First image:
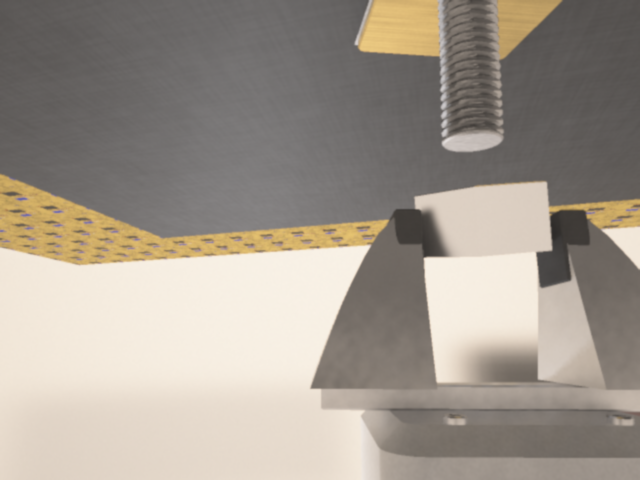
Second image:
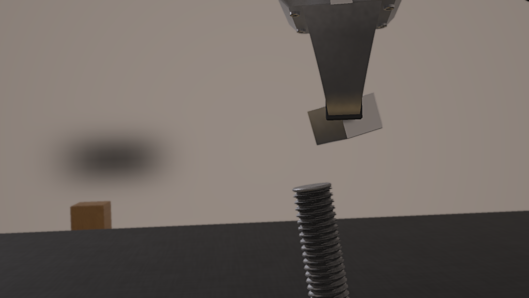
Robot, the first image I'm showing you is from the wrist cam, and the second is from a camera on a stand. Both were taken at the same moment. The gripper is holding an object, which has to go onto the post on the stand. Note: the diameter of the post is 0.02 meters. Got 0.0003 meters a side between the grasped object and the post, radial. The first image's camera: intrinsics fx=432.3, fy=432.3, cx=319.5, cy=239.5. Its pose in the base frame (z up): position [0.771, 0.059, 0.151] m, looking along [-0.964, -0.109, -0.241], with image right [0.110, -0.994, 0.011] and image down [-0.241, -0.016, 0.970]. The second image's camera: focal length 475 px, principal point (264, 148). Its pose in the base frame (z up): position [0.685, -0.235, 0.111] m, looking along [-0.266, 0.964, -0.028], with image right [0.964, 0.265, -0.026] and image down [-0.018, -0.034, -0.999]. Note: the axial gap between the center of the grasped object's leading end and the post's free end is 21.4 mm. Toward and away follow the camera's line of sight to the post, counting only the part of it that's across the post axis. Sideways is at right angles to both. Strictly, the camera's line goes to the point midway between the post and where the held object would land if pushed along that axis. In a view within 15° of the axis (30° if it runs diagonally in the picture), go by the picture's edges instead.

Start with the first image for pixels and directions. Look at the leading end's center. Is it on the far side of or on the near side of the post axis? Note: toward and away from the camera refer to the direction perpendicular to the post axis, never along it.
Near side

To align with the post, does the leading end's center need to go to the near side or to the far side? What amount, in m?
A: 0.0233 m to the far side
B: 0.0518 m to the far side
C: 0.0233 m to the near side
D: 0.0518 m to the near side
A

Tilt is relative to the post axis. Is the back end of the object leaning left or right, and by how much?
Right, 2°

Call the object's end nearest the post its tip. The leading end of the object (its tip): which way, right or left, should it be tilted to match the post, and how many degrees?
Right, 2°

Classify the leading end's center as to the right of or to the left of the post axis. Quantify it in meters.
Right, 0.0014 m

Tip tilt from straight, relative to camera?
8° toward the camera.

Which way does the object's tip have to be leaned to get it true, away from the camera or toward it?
Away
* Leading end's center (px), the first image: (478, 191)
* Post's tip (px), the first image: (472, 143)
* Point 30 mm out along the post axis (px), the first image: (475, 232)
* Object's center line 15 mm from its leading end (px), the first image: (483, 244)
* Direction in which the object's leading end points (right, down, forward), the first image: [-0.08, -1.00, 0.00]
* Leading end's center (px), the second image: (350, 134)
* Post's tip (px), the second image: (311, 185)
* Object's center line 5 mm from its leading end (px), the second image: (347, 125)
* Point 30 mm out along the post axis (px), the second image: (301, 124)
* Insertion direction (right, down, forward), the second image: [0.15, 0.99, -0.01]
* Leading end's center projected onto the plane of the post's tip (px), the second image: (357, 177)
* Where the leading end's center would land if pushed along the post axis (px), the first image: (476, 116)
